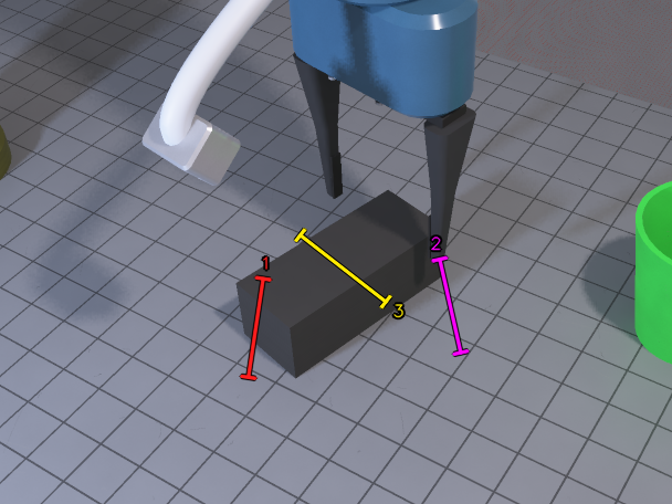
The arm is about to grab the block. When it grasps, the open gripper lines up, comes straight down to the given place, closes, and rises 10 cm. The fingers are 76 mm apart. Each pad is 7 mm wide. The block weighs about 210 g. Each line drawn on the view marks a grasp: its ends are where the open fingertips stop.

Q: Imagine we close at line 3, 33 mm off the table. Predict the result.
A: It's held firmly, and lifts cleanly.
